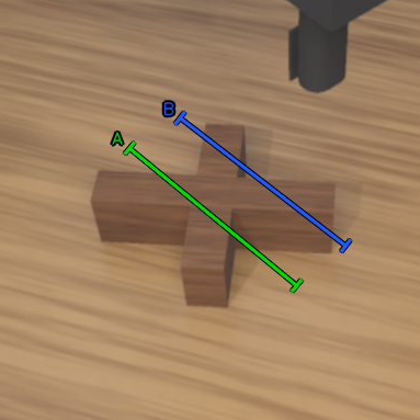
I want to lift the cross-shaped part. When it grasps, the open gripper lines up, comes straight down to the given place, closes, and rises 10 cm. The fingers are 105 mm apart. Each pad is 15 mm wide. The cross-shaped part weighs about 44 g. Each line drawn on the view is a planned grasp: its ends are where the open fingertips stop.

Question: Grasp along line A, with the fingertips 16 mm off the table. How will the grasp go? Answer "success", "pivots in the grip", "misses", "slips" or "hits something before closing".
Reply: success
